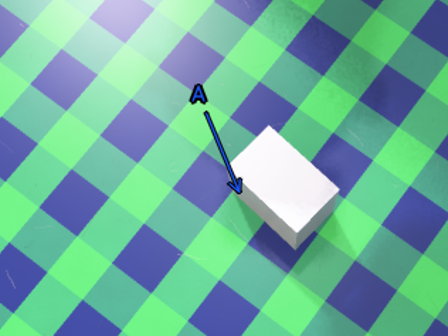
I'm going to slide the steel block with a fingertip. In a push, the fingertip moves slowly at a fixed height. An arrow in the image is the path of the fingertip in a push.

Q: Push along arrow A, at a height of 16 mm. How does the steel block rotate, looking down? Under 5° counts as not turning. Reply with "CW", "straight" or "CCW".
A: CCW

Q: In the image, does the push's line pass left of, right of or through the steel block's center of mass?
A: Left of it

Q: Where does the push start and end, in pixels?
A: From [206, 113] to [239, 191]
